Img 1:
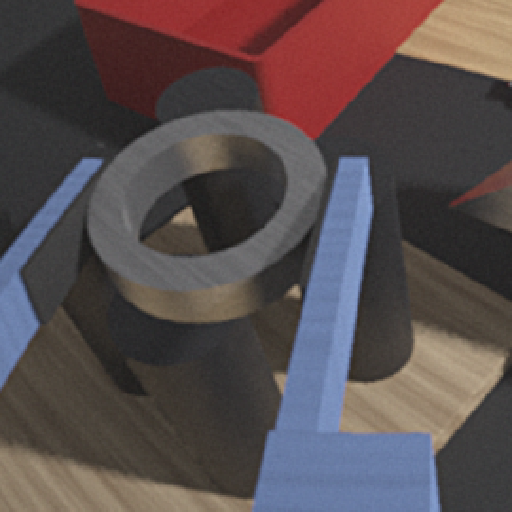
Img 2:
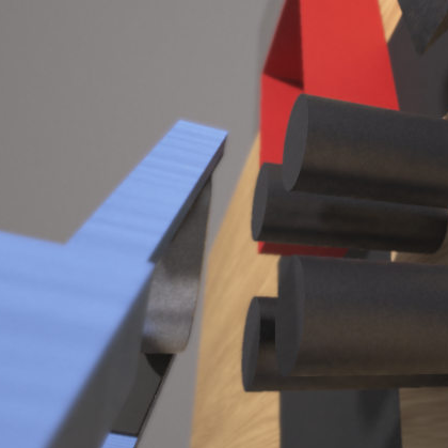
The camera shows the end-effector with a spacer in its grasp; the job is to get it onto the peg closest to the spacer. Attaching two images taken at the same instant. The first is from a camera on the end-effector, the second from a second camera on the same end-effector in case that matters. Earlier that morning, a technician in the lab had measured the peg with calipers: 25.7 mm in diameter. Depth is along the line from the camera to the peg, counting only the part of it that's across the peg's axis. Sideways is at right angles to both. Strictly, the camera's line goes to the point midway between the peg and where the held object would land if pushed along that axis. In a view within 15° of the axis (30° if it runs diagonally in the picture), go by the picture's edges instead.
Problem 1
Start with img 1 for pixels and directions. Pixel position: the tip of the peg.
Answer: x=172, y=307
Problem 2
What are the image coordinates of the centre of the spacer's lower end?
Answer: x=216, y=225
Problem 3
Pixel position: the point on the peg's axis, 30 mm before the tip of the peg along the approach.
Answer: x=117, y=191
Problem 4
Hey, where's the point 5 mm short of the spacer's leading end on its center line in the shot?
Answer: x=208, y=203
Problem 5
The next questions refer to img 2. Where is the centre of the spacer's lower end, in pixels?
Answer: x=196, y=250
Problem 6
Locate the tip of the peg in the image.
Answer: x=288, y=313
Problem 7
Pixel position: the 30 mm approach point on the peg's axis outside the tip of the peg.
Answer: x=143, y=309
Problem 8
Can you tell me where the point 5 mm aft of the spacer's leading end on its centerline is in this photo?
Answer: x=169, y=249
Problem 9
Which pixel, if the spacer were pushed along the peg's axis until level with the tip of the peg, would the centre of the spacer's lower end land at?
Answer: x=303, y=257
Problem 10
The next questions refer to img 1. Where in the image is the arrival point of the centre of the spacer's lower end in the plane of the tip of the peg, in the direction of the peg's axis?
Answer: x=247, y=306
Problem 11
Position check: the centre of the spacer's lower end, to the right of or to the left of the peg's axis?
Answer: right
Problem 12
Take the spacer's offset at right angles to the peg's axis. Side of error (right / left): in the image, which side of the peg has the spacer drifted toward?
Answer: Right
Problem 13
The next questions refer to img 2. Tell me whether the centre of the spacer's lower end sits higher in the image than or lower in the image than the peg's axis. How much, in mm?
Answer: higher, 11.8 mm
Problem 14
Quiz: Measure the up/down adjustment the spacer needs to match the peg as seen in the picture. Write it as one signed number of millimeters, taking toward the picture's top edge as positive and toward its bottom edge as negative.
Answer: -11.8 mm
